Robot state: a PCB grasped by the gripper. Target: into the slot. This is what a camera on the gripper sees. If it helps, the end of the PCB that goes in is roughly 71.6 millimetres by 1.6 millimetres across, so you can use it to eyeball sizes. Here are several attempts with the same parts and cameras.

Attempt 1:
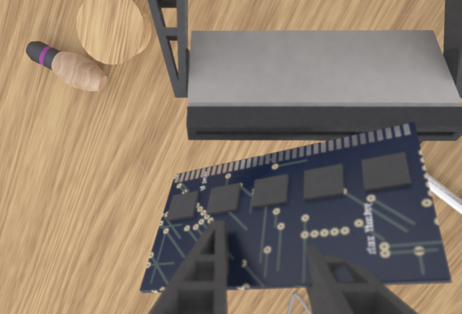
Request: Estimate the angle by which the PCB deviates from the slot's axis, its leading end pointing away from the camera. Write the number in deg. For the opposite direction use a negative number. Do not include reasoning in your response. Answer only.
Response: 12

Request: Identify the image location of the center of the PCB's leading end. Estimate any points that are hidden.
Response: (276, 153)

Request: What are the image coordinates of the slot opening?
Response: (324, 134)

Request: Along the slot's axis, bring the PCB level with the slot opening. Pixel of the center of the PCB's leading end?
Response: (275, 143)

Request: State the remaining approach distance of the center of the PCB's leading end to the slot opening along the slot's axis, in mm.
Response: 3.5 mm

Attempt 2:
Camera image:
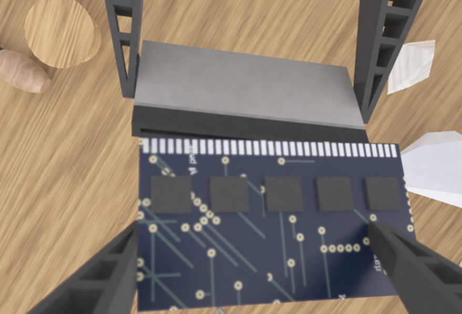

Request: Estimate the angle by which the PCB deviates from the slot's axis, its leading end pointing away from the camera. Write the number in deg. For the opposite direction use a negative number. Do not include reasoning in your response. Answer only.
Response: -18

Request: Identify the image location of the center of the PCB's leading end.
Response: (277, 141)

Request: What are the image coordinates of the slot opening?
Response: (253, 141)

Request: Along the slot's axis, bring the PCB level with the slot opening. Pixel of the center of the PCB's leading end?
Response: (272, 105)

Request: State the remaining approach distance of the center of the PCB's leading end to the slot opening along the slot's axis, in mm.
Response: 12.6 mm

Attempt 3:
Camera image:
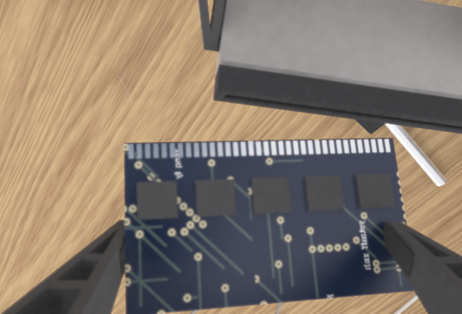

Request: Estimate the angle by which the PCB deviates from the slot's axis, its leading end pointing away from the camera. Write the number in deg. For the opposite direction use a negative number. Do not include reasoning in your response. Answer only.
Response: -6

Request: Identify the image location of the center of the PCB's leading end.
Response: (265, 140)

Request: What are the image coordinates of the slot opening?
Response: (355, 114)

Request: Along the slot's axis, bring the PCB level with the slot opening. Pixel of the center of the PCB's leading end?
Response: (266, 104)

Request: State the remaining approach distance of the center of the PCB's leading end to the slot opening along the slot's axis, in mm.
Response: 10.4 mm

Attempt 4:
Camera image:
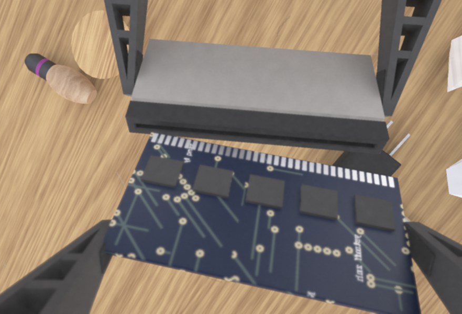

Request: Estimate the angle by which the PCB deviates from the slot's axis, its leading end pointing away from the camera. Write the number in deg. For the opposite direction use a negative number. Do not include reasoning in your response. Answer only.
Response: 7

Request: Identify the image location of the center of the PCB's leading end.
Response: (270, 155)

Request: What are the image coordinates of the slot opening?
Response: (253, 136)

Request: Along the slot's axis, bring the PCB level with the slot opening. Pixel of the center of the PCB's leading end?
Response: (270, 138)

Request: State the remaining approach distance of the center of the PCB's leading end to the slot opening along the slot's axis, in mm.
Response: 6.3 mm

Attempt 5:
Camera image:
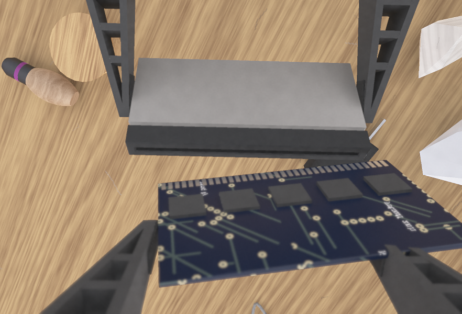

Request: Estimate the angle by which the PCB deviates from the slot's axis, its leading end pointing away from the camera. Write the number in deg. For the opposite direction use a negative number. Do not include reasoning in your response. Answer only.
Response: 30

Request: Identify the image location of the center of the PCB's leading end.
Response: (275, 173)

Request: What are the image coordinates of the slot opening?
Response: (247, 152)

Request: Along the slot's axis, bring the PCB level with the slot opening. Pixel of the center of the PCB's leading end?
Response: (273, 150)

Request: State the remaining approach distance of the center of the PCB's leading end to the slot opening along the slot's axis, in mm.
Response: 8.2 mm
